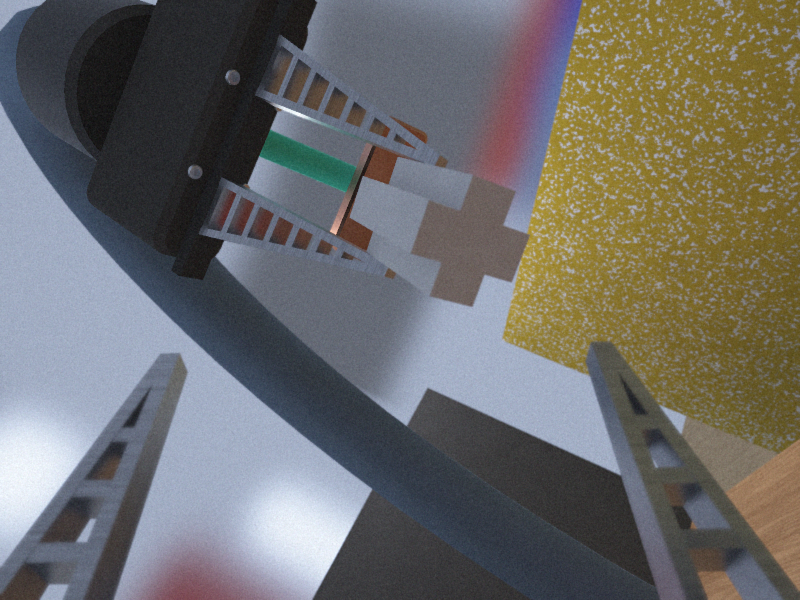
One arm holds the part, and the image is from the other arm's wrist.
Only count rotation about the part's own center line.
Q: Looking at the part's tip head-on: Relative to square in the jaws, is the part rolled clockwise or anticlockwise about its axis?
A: anticlockwise

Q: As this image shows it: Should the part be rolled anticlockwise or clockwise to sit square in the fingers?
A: clockwise
